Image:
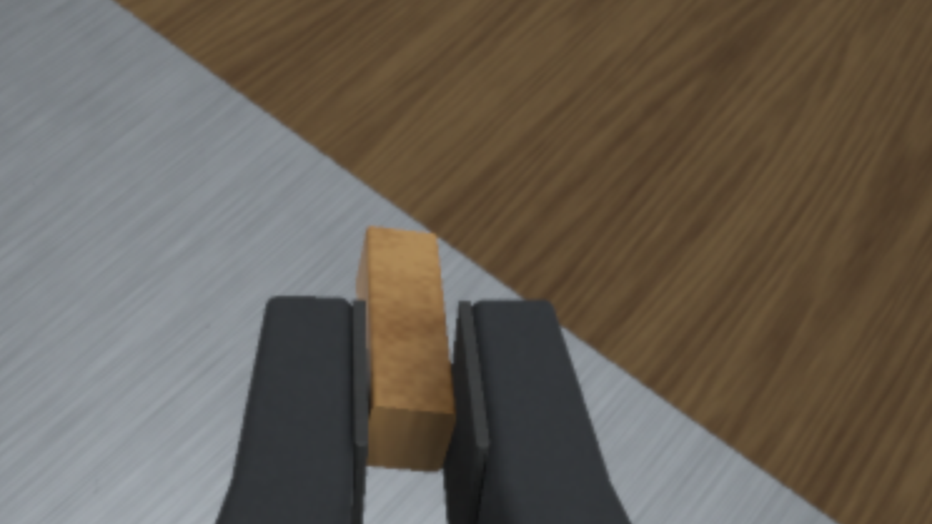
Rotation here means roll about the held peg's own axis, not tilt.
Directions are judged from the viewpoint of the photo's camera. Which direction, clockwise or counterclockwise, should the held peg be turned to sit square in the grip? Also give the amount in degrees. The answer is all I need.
counterclockwise, 7°
